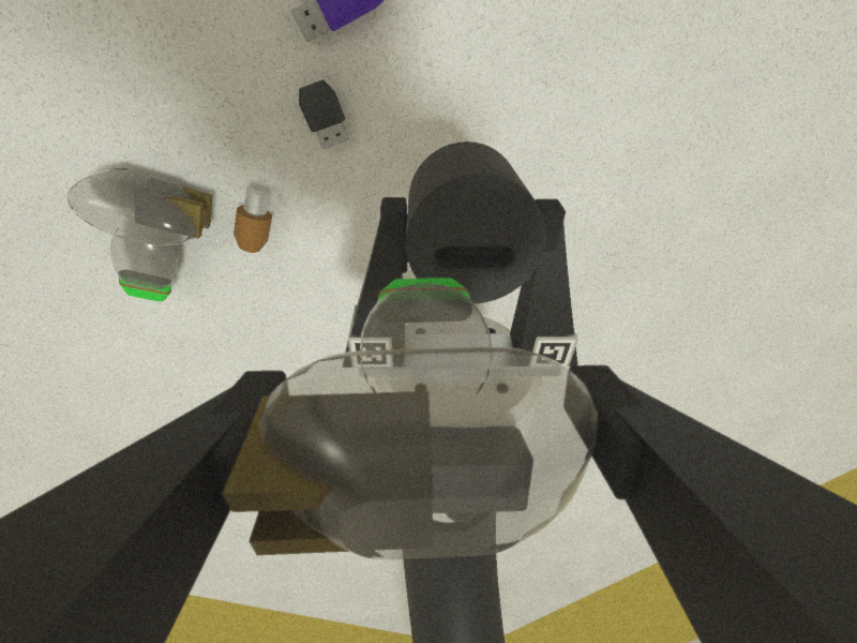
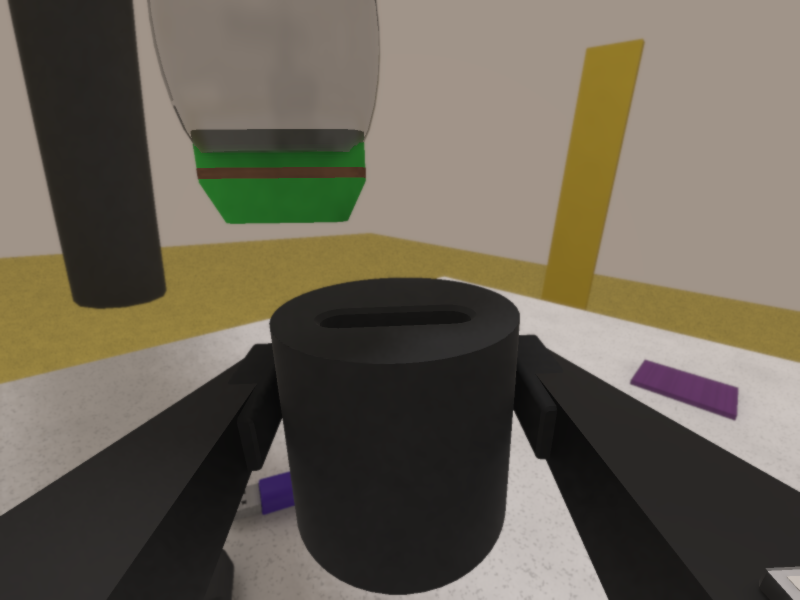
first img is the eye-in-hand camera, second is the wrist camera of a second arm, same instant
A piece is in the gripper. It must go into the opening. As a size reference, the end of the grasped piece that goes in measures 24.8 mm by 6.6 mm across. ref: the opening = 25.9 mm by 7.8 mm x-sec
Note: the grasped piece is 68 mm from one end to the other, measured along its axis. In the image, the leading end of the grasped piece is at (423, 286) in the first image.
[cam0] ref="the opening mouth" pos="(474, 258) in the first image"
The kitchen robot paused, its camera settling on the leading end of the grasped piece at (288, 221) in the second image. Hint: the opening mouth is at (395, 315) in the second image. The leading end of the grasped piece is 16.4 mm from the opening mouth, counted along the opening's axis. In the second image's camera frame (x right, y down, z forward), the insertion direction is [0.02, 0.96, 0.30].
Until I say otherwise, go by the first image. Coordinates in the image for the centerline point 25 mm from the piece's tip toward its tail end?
(425, 341)
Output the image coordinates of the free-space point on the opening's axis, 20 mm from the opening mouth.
(482, 292)
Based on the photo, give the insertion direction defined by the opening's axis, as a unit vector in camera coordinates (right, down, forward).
[-0.02, -0.58, 0.81]
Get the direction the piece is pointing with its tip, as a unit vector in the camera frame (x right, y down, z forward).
[-0.04, -0.58, 0.82]
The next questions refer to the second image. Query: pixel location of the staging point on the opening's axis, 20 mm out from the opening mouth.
(391, 194)
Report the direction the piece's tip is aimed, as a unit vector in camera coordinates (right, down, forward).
[0.01, 0.96, 0.29]
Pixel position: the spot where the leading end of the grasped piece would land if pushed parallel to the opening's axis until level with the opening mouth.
(299, 319)
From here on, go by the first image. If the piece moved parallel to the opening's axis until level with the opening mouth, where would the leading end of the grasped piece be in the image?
(423, 259)
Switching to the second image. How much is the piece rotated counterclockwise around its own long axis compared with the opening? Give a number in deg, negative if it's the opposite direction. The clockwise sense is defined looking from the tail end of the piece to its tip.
+0.3
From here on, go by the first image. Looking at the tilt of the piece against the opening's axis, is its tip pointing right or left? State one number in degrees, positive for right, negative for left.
-0.9
